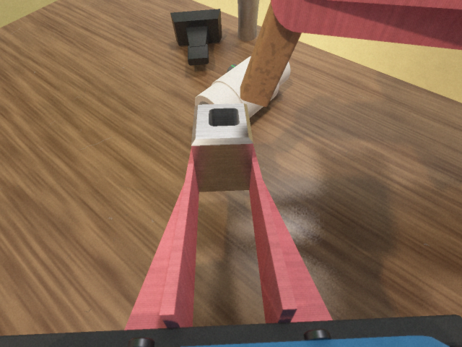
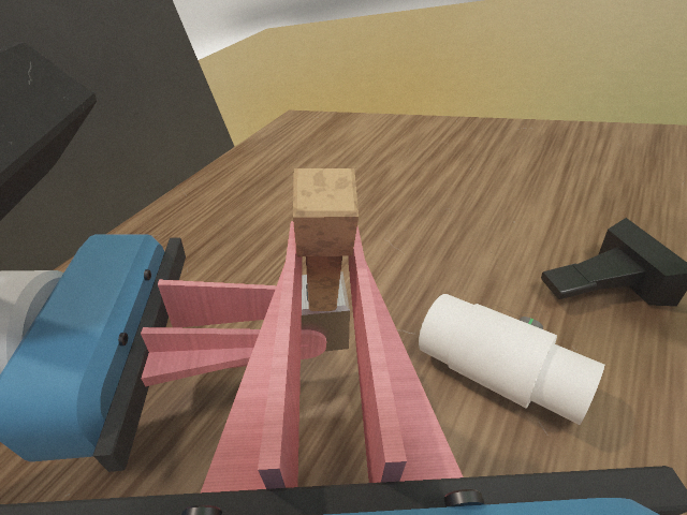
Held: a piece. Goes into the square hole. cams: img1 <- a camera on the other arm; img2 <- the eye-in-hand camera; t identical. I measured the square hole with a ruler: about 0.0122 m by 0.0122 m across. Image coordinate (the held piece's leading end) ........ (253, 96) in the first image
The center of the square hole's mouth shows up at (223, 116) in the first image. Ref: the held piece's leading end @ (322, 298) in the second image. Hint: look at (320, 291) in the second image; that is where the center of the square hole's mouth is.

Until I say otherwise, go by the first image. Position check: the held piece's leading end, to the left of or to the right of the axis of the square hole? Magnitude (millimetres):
Right, 11.4 mm

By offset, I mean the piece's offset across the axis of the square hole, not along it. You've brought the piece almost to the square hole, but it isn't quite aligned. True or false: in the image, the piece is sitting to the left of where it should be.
False

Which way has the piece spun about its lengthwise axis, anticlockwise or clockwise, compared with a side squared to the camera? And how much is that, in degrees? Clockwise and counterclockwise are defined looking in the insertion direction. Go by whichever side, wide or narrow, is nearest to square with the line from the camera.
Anticlockwise, 14°

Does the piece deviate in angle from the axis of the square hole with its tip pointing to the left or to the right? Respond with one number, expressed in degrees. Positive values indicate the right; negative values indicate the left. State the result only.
-17

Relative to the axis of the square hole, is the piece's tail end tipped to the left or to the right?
Right

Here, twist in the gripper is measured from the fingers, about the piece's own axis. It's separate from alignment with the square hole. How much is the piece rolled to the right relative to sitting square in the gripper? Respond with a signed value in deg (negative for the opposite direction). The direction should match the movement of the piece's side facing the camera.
0

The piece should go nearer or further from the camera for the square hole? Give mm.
Nearer, 1.0 mm.

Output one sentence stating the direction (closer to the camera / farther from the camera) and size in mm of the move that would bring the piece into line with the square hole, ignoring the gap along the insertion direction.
Move it 1.0 mm closer to the camera.

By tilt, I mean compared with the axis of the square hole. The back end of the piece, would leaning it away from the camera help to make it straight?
No
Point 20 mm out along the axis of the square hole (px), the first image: (222, 67)
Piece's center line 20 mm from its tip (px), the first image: (276, 41)
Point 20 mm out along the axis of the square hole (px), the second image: (319, 256)
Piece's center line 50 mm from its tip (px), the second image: (324, 221)
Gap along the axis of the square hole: 8.7 mm
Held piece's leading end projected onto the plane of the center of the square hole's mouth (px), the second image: (323, 312)
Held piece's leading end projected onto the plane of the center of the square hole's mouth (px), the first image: (252, 115)

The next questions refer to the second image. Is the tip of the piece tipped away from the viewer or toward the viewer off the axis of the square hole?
Away

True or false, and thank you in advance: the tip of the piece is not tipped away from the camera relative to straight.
False
